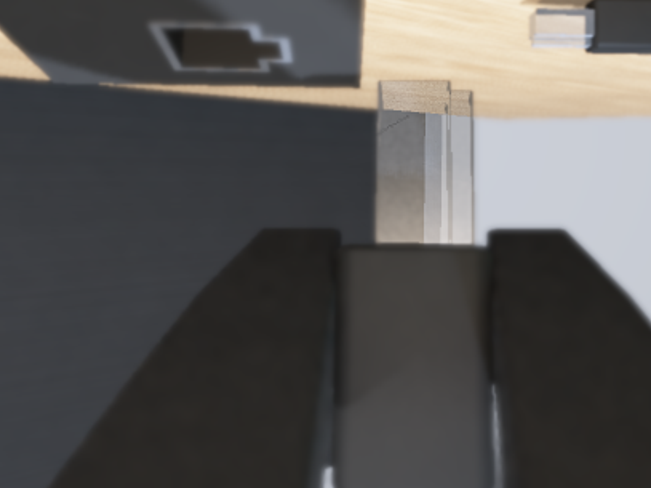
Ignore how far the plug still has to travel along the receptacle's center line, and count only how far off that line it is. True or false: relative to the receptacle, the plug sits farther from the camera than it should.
True

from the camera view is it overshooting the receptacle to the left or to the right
to the right

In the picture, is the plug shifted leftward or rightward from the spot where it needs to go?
It's shifted rightward.

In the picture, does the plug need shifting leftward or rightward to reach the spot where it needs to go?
It needs shifting leftward.
